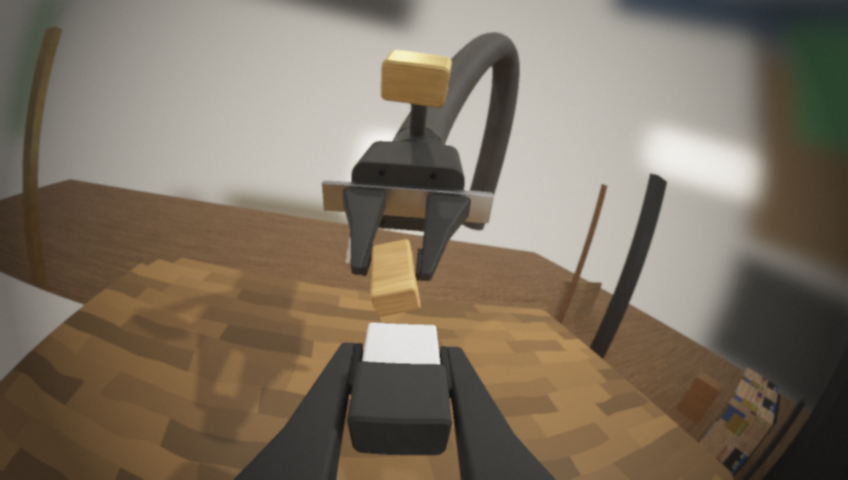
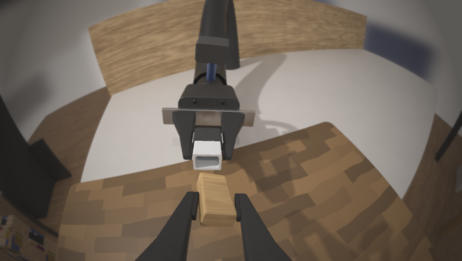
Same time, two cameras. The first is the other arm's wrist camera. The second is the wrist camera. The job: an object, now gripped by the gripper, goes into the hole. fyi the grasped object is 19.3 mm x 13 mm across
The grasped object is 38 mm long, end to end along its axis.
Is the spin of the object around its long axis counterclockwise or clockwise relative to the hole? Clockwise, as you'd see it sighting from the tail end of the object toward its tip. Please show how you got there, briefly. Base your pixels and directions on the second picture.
Across its tip, its midline runs from (198, 178) to (222, 182)
Matched to the hole, that would run from (198, 181) to (223, 179)
So it's rolled about 14° clockwise
Final answer: Clockwise
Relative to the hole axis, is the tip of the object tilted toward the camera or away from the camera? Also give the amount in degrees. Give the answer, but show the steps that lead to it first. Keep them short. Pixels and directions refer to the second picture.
If it were straight, the object would be seen about 48° from end-on
It's seen about 39° from end-on
Its tail end leans 48 - 39 = 9° toward the camera, so its tip points away from the camera
Final answer: Away, 9°
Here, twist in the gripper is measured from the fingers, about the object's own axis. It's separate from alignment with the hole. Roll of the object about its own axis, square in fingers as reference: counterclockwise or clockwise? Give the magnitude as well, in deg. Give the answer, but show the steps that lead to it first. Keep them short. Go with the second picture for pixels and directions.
Across its tip, its midline runs from (198, 178) to (222, 182)
Square in the fingers, that would run from (198, 181) to (223, 179)
So it's rolled about 14° clockwise
Final answer: Clockwise, 14°
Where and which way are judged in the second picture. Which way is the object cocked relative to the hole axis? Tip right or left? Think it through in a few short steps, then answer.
Tip at (211, 180)
30 mm back along its center line: (216, 211)
If it were straight, that would be at (212, 216)
The difference has a component of 4.8 px right
At about 1.69 px/mm, that's 4.8 / 1.69 = 2.8 mm
Its tail end leans asin(2.8 / 30) = 5° that way, so its tip points left
Final answer: Left
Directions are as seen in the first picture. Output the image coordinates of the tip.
(395, 304)
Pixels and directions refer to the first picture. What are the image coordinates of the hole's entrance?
(401, 342)
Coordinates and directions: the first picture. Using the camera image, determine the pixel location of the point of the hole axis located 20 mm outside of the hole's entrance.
(402, 310)
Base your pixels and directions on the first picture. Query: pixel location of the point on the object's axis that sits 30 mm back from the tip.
(392, 261)
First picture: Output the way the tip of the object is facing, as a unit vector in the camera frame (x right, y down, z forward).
[0.12, 0.51, -0.85]
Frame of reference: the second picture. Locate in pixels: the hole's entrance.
(207, 162)
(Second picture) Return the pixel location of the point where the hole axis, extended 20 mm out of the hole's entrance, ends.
(207, 180)
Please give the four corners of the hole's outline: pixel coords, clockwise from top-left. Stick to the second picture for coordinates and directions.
(195, 156), (219, 156), (218, 168), (195, 168)
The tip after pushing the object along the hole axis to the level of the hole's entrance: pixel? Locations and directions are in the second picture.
(210, 161)
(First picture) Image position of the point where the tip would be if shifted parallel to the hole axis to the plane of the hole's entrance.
(393, 338)
